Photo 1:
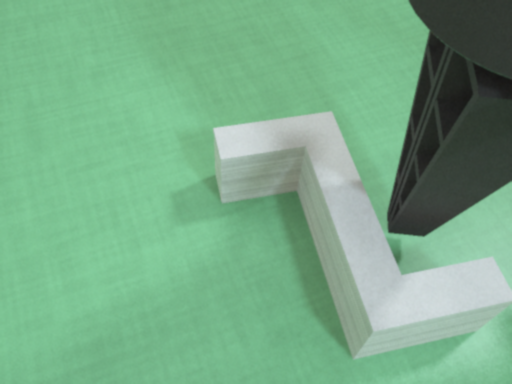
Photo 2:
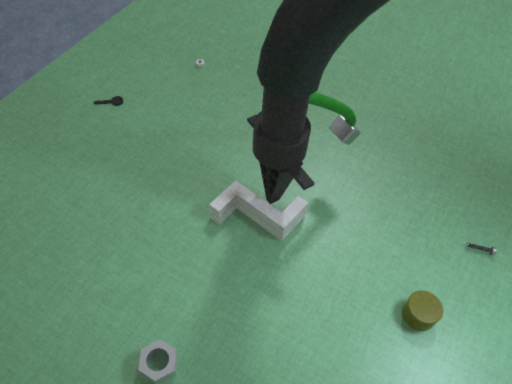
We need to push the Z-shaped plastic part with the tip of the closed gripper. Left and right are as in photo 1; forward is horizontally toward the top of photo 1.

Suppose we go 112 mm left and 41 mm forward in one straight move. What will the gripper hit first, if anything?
The Z-shaped plastic part
